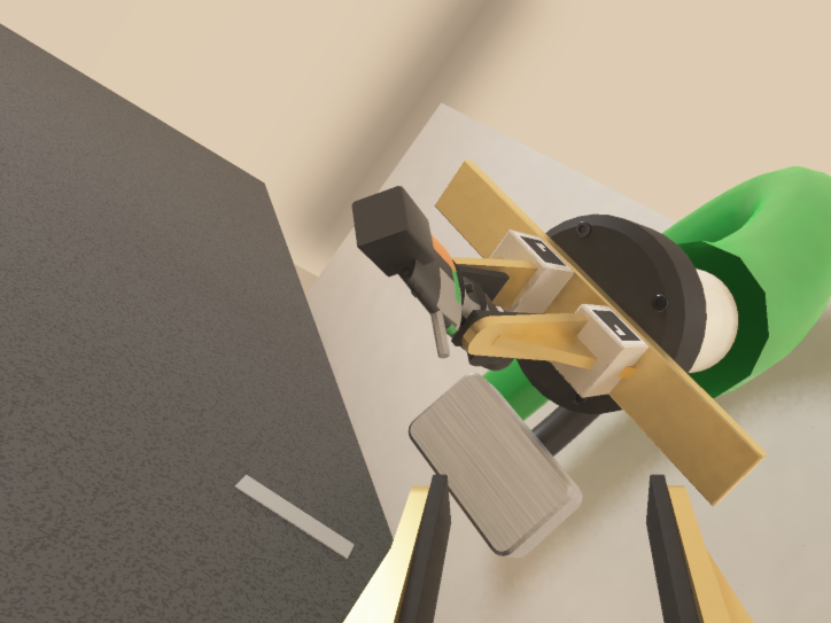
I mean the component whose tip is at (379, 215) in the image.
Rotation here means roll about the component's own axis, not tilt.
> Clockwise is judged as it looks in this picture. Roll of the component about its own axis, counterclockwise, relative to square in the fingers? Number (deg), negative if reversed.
-25
